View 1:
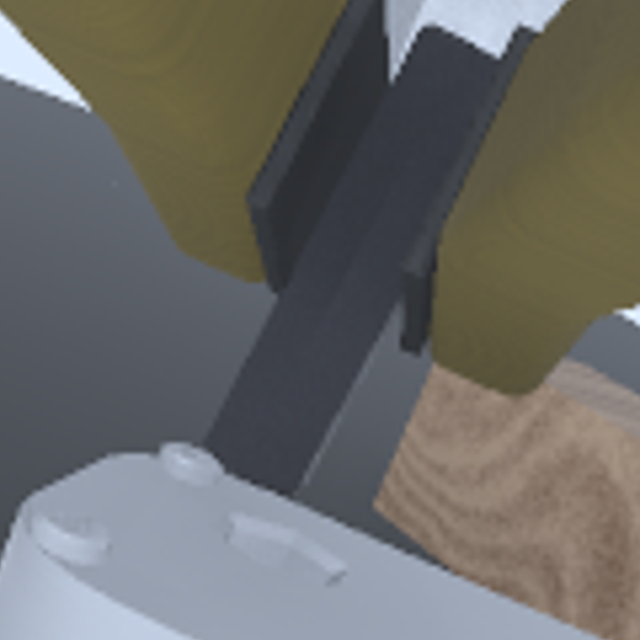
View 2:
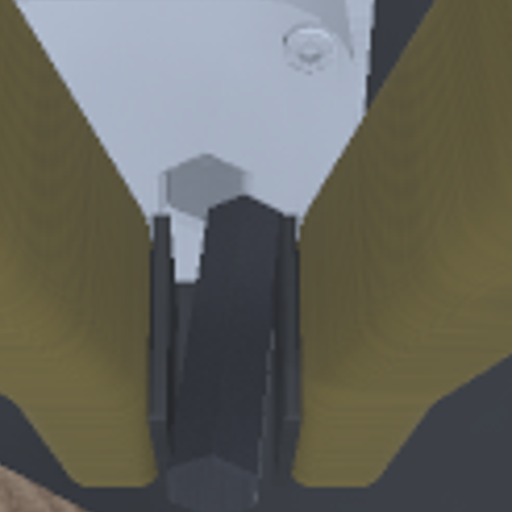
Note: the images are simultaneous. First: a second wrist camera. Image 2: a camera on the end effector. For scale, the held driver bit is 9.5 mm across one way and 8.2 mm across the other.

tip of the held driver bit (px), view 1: (252,470)
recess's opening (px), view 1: (281,547)
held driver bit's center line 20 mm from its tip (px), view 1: (370,247)
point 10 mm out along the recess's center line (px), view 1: (328,434)
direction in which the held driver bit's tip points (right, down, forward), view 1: [-0.47, 0.88, 0.12]
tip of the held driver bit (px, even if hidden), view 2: (245,223)
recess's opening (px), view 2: (205,194)
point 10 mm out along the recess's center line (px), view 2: (204,254)
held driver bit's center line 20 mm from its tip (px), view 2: (229,353)
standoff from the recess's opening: 5 mm
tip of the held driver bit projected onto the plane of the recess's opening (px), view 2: (245,195)
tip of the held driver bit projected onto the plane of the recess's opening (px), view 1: (230,523)

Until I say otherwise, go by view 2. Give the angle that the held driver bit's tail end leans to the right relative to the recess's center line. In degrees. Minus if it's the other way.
-5.4

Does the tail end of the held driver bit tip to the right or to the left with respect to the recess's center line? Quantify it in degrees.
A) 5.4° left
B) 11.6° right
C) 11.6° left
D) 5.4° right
A

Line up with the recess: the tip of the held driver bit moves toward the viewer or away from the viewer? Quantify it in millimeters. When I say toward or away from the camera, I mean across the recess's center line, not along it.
0 mm

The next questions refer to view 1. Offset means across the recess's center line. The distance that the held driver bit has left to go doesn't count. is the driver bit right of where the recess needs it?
no

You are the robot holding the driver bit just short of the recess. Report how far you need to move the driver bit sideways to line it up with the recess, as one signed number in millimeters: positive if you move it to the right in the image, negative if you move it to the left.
+4 mm

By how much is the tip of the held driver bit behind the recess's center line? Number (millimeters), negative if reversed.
1
